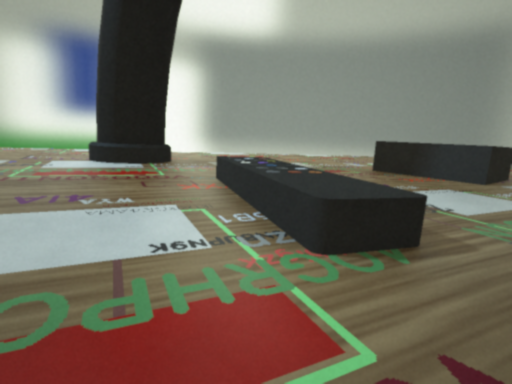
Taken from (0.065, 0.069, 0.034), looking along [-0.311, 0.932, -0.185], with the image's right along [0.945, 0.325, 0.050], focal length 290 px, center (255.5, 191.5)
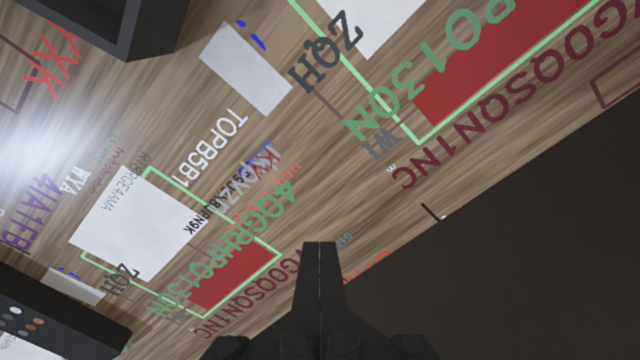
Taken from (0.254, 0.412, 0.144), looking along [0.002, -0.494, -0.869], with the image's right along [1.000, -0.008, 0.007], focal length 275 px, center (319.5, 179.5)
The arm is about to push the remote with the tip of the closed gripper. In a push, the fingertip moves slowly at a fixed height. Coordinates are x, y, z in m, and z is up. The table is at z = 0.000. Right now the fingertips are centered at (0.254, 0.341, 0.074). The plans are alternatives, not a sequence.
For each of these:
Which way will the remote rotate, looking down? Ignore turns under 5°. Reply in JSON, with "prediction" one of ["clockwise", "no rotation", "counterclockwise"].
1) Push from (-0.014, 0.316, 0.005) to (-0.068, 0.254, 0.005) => {"prediction": "counterclockwise"}
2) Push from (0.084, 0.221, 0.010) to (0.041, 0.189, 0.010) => {"prediction": "clockwise"}
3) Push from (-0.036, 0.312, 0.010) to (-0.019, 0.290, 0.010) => {"prediction": "no rotation"}
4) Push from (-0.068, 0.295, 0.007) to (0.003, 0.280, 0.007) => {"prediction": "clockwise"}
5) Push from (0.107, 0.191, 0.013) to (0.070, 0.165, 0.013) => {"prediction": "clockwise"}
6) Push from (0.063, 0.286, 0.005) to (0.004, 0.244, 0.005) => {"prediction": "counterclockwise"}
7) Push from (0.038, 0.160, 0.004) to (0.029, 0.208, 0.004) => {"prediction": "counterclockwise"}
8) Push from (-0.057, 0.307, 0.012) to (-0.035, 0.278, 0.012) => {"prediction": "no rotation"}
